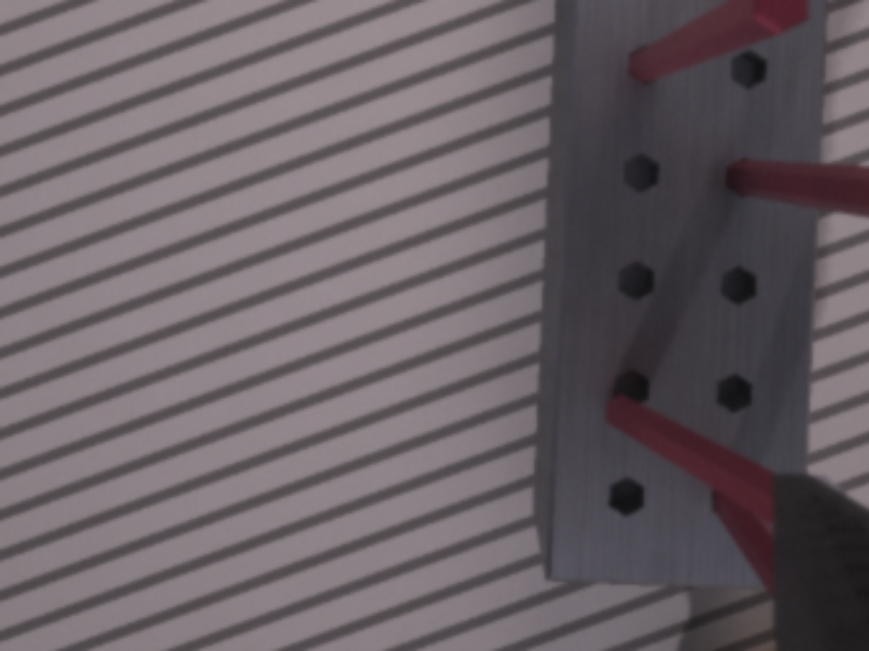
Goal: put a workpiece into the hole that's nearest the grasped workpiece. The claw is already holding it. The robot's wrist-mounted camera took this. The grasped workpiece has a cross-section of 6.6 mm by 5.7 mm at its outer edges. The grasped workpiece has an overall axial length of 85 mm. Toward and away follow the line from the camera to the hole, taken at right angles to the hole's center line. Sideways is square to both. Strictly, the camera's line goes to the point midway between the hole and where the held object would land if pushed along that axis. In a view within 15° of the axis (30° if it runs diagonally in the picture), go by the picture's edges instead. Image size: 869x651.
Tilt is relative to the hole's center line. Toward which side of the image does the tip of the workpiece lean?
Left
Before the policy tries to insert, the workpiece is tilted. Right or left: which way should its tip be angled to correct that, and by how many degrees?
Right, 12 degrees
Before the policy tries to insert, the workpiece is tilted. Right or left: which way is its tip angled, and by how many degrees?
Left, 12 degrees
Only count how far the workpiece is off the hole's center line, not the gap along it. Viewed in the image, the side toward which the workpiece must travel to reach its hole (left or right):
Right
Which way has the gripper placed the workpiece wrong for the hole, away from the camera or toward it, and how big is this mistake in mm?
Away from the camera, 2.3 mm.
